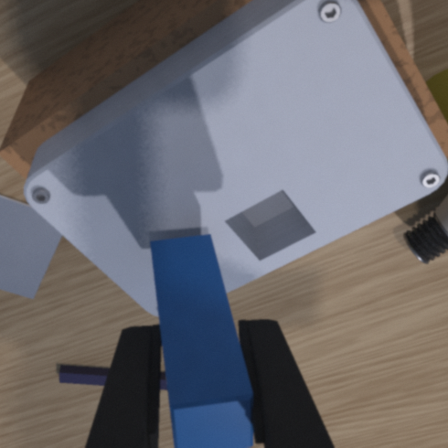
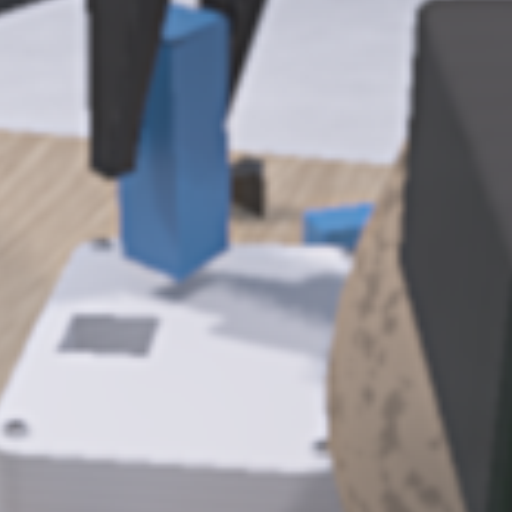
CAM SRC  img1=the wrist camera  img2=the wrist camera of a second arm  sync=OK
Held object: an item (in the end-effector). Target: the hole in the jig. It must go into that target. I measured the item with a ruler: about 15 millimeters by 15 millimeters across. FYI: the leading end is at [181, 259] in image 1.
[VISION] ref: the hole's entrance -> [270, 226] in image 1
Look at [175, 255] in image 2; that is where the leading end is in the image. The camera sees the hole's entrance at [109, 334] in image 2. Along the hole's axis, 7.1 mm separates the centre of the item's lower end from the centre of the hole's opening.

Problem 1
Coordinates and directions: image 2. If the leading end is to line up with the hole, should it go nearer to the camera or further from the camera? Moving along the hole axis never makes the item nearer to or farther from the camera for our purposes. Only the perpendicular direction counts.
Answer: nearer
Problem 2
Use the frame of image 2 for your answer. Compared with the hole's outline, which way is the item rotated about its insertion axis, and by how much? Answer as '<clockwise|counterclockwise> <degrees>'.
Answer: clockwise 32.6
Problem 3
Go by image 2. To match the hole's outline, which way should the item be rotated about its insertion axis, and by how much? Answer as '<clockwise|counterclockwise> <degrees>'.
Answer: counterclockwise 32.6
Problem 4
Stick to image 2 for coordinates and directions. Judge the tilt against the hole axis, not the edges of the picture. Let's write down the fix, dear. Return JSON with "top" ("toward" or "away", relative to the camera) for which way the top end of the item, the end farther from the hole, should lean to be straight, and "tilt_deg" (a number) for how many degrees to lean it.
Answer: {"top": "away", "tilt_deg": 8.0}
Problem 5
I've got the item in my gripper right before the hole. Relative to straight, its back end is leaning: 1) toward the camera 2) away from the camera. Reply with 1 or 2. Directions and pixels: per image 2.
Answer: 1
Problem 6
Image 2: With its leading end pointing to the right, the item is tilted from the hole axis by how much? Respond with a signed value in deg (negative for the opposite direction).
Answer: 1.3
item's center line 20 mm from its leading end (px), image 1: [192, 315]
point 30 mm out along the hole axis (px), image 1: [287, 316]
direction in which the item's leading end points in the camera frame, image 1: [-0.11, -0.52, 0.85]
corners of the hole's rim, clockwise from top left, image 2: [73, 312], [162, 316], [147, 357], [54, 352]
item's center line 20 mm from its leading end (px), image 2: [172, 164]
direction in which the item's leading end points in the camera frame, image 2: [0.06, 0.86, 0.51]
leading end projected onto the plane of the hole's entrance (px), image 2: [176, 289]
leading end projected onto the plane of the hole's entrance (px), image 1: [181, 241]
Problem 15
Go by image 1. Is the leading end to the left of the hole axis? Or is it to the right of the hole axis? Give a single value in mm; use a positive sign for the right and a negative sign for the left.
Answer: -23
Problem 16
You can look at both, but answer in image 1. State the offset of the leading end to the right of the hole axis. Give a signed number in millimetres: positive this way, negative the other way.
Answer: -23
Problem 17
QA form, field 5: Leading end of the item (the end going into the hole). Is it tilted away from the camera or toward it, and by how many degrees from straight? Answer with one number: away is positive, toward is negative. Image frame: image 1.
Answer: 4.0°
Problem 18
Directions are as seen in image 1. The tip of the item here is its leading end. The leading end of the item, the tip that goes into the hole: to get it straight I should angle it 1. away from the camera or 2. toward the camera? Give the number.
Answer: 2
